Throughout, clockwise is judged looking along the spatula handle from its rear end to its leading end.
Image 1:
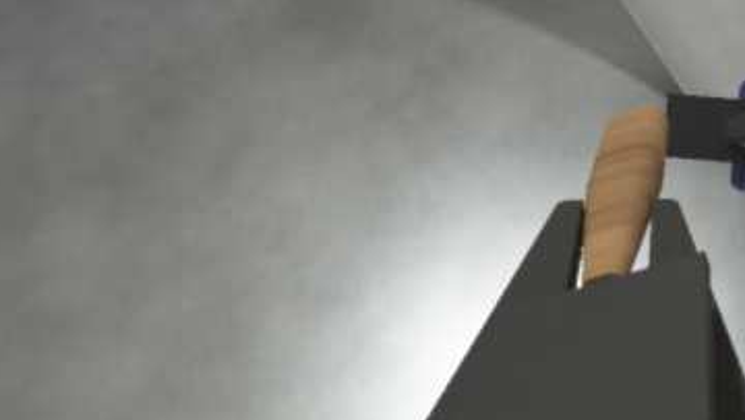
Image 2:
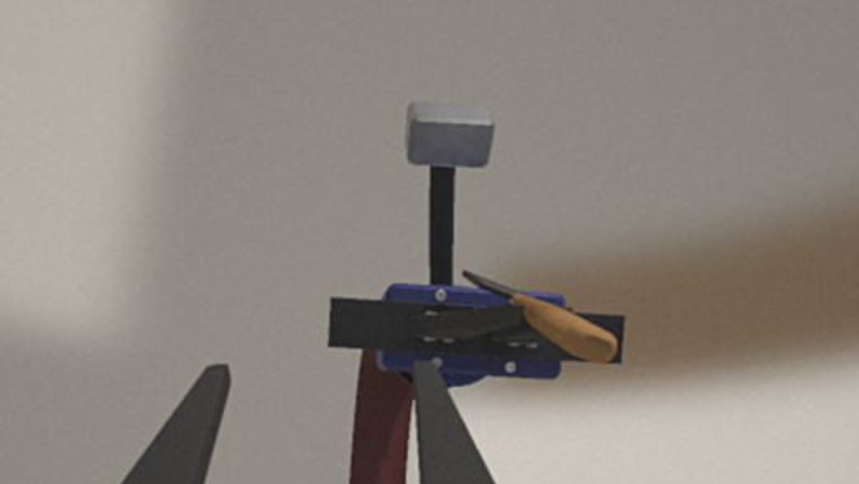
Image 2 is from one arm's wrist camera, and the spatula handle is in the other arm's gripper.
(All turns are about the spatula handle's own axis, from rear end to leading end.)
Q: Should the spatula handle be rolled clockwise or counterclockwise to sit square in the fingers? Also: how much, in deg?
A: 17° clockwise

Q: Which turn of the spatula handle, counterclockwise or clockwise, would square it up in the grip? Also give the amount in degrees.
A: 17° clockwise
